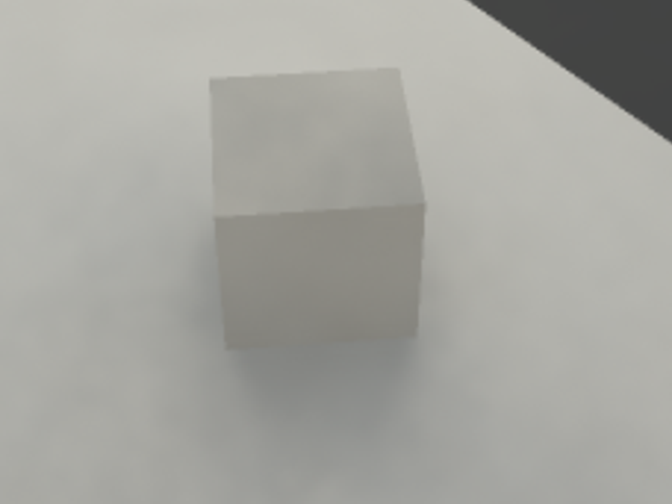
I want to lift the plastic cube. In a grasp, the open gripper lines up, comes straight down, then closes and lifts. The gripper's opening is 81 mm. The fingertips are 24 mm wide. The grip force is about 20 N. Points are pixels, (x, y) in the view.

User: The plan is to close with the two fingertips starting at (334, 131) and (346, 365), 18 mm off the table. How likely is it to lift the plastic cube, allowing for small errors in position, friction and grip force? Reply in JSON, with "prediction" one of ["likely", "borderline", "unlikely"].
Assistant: {"prediction": "likely"}
